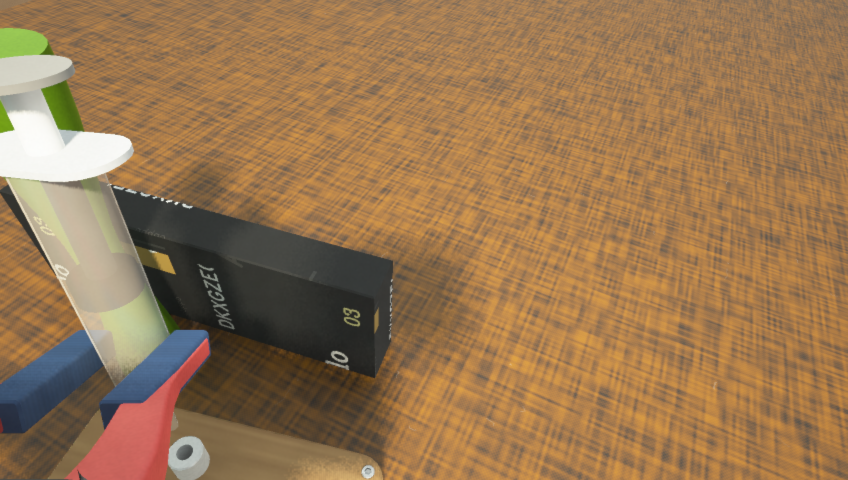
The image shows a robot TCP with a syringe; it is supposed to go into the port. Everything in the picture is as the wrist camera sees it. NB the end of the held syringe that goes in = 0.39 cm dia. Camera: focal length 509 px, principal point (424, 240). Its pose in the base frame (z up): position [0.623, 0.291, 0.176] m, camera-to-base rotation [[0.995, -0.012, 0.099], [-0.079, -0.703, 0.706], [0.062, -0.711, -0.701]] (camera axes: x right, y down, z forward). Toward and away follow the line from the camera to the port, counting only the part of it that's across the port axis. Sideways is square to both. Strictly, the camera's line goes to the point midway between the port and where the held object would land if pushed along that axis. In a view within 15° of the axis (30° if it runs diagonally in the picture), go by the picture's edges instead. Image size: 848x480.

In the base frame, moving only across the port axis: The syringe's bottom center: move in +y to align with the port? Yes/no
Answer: No
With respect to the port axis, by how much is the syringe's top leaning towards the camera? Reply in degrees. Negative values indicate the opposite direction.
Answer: -9
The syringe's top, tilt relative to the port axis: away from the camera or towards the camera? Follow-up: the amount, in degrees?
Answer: Away, 9°
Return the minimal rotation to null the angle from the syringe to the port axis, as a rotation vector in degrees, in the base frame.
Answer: [10, 2, 0]
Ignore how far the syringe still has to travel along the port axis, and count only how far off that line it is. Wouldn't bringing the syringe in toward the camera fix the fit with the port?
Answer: Yes
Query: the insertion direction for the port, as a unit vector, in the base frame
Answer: [0.00, 0.00, -1.00]
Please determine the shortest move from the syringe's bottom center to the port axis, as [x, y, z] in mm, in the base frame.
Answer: [1.6, -3.5, 0.0]
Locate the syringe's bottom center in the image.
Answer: (172, 426)
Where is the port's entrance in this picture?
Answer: (184, 452)
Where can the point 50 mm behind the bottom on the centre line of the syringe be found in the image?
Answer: (113, 296)
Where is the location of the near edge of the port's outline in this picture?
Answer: (188, 458)
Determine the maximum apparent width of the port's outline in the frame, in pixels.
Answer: 19 px
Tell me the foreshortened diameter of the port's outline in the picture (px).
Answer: 14 px
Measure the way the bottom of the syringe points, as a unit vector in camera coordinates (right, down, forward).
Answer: [-0.01, 0.82, 0.58]
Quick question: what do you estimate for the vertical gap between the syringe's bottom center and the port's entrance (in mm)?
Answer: 10 mm
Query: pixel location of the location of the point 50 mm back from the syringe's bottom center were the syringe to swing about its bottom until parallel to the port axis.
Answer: (108, 323)
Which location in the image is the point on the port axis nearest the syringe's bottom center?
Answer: (175, 437)
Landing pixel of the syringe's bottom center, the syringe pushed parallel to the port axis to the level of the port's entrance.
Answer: (182, 441)
